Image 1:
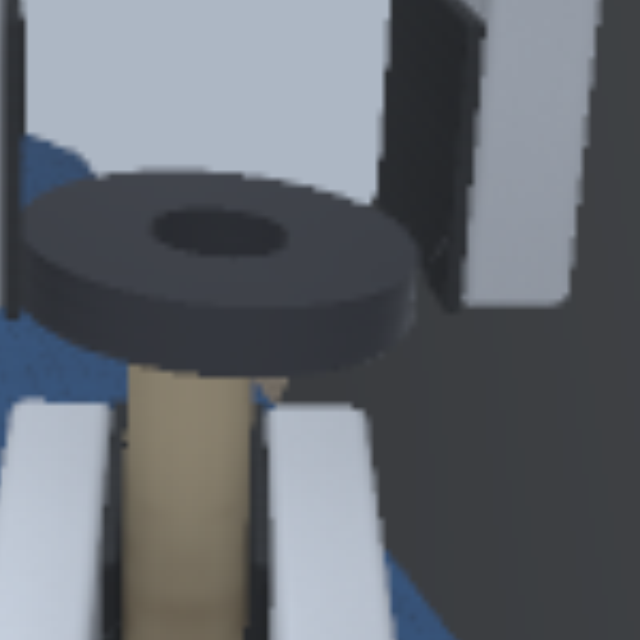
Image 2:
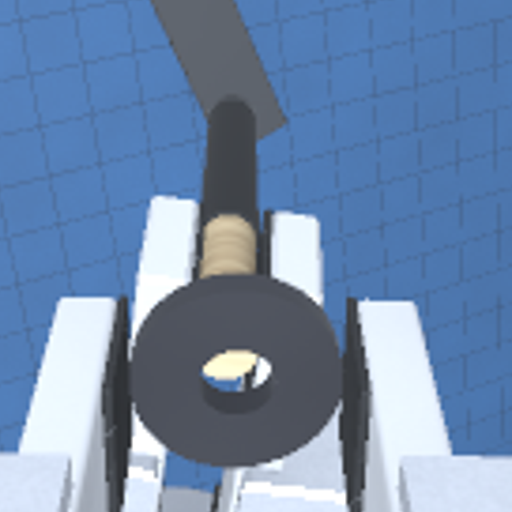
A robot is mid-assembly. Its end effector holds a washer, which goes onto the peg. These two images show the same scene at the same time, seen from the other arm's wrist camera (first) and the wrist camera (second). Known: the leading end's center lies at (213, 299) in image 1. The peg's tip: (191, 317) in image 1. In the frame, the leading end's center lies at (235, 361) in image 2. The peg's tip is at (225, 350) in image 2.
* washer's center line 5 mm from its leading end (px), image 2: (237, 382)
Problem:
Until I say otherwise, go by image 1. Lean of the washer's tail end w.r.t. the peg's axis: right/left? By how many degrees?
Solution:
3 degrees right
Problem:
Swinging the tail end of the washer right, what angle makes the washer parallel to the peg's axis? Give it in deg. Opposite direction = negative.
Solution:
-3
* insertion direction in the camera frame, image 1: [-0.03, 0.97, 0.23]
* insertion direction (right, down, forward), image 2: [-0.01, -0.37, 0.93]
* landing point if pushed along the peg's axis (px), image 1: (212, 320)
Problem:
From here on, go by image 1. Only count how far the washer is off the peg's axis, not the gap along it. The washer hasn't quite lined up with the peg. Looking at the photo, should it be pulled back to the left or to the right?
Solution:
It should be pulled back to the left.
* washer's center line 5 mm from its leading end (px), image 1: (219, 234)
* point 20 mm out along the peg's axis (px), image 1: (197, 45)
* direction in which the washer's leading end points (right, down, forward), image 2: [-0.06, -0.45, 0.89]
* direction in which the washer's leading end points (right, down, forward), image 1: [-0.09, 0.95, 0.31]
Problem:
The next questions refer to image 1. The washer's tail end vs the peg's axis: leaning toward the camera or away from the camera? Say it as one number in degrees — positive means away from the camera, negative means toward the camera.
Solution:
-5
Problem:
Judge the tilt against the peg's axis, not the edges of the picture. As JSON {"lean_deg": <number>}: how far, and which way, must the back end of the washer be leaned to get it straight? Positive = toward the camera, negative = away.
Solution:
{"lean_deg": -5}
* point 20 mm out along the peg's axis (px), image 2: (222, 429)
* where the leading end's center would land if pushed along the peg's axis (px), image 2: (235, 355)
